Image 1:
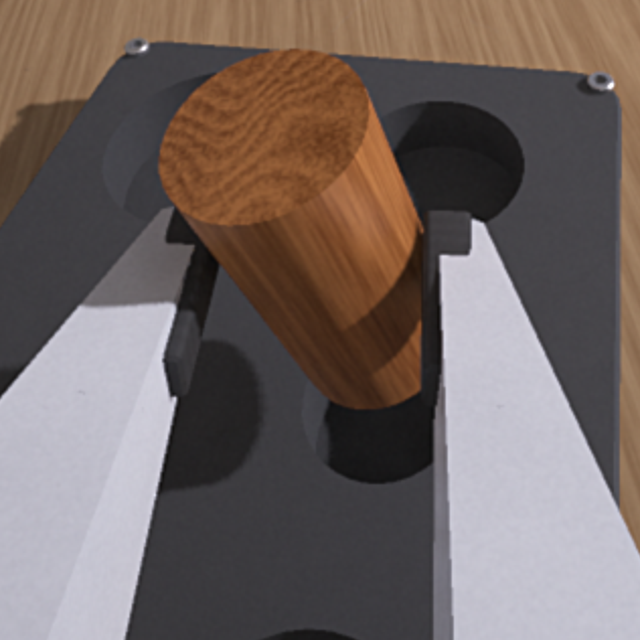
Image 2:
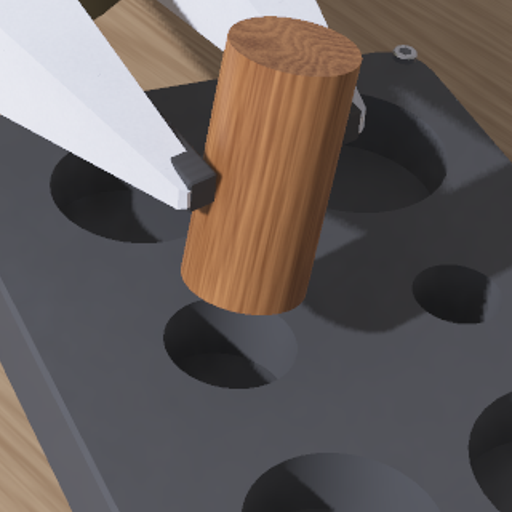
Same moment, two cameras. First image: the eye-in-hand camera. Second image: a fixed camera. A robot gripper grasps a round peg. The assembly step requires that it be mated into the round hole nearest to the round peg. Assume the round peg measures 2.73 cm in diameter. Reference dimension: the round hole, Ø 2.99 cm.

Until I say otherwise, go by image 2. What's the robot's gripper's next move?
Swing the round peg's upper end 3° left and 9° toward the camera, pivoting on its bottom. Move the round peg 0.0023 m away from the camera. Then push it straight in.
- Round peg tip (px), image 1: (376, 327)
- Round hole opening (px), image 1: (382, 398)
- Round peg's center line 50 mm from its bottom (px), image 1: (279, 156)
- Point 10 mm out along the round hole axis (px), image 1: (377, 371)
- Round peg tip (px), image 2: (243, 279)
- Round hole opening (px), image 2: (230, 342)
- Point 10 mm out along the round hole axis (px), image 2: (235, 308)
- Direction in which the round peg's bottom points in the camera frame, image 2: [-0.14, 0.85, 0.50]
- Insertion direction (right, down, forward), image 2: [-0.06, 0.77, 0.63]
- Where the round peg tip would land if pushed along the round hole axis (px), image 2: (233, 349)
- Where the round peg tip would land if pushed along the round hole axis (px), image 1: (387, 386)
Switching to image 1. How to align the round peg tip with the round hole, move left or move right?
Left
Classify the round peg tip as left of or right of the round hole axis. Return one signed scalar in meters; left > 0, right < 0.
-0.0013
